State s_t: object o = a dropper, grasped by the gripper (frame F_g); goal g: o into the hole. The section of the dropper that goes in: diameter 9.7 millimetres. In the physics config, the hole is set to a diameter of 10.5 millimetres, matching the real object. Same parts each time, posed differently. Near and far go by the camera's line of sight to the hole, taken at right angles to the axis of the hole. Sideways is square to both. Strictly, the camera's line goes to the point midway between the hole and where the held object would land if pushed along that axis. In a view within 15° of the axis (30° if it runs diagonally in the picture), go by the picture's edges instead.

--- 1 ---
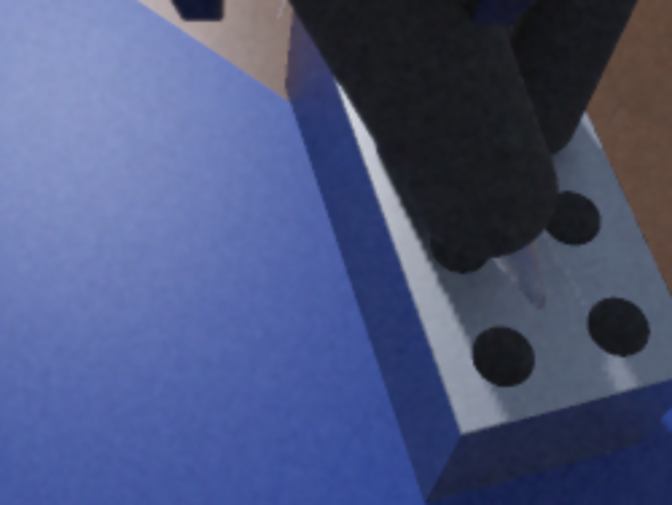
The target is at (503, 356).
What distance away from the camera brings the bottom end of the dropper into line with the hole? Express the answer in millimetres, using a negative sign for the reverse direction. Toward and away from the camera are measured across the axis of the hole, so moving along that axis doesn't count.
2

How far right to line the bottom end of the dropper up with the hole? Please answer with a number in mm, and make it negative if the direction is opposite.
-1
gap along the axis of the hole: 28 mm

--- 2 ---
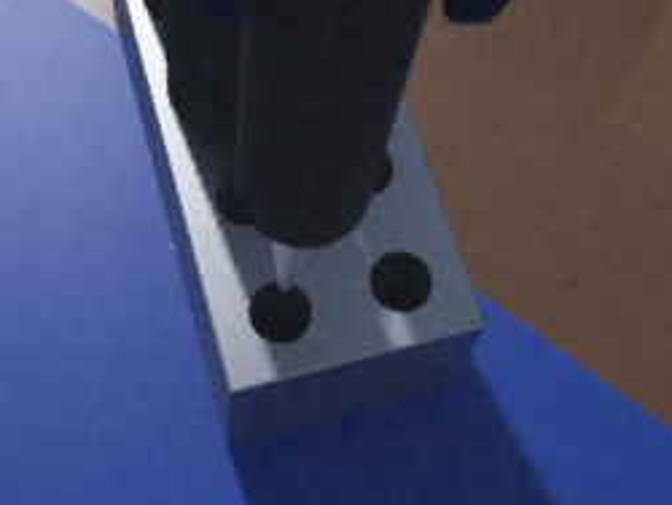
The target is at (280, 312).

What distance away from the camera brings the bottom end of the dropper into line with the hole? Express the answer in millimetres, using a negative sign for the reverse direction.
0

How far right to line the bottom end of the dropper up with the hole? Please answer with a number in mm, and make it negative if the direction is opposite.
0
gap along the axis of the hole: 14 mm

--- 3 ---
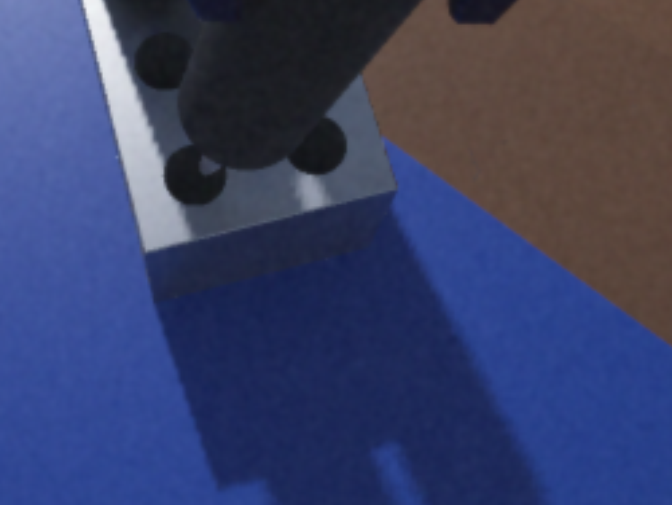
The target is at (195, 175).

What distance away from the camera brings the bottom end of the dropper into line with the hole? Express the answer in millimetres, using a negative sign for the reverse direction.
2

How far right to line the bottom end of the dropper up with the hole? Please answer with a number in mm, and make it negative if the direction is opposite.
-2
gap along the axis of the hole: 10 mm

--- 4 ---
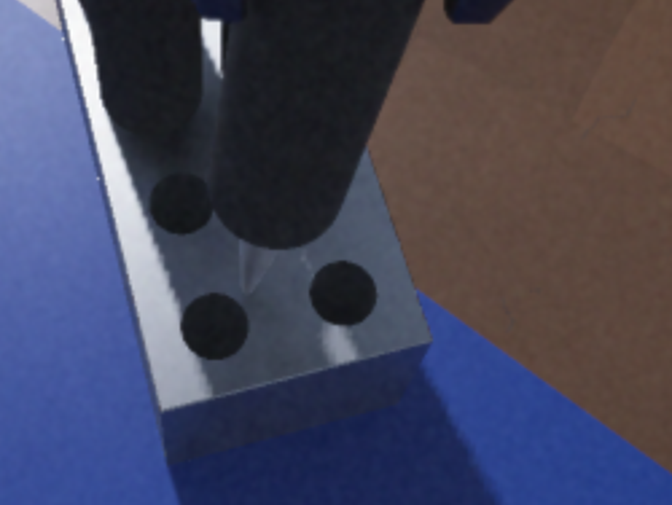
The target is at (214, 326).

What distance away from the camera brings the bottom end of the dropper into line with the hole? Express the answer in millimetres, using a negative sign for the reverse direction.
-6

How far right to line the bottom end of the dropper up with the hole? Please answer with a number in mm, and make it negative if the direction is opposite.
-5
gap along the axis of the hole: 3 mm

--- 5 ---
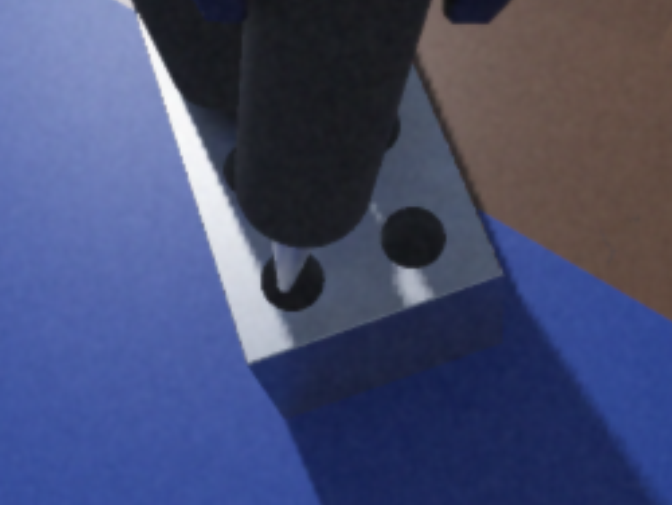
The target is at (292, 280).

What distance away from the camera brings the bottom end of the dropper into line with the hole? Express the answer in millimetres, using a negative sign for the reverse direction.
4
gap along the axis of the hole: 11 mm

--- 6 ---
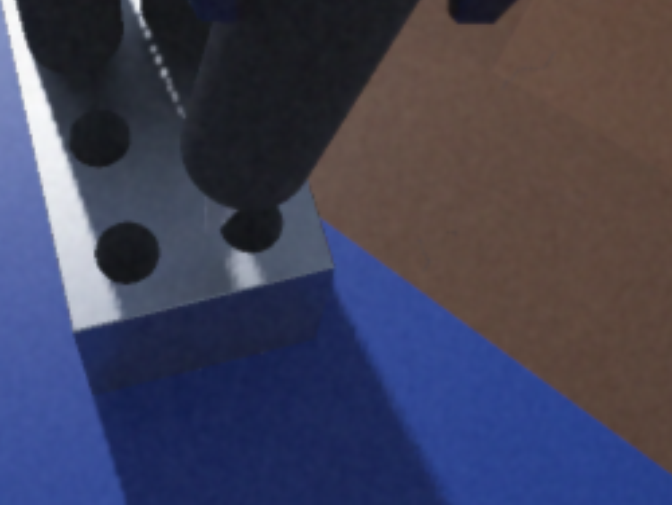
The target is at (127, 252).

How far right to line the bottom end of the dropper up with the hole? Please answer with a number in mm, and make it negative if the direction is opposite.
-13
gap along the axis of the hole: 9 mm

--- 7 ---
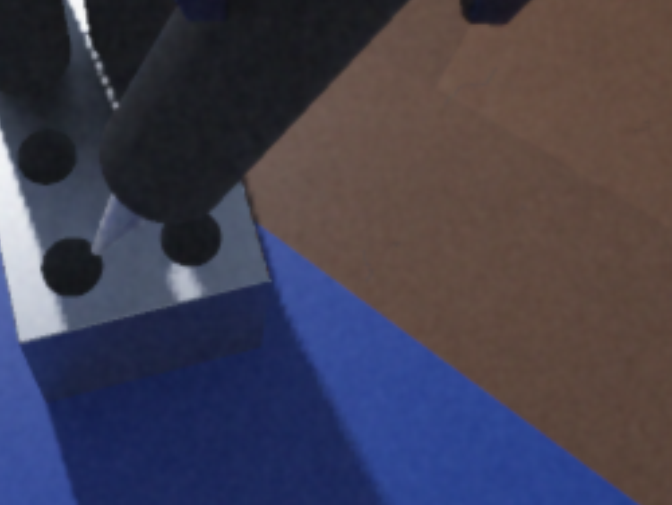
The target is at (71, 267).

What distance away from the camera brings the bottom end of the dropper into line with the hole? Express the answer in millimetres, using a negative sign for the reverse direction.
6

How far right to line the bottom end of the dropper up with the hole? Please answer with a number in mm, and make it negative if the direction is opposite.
-5
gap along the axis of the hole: 22 mm
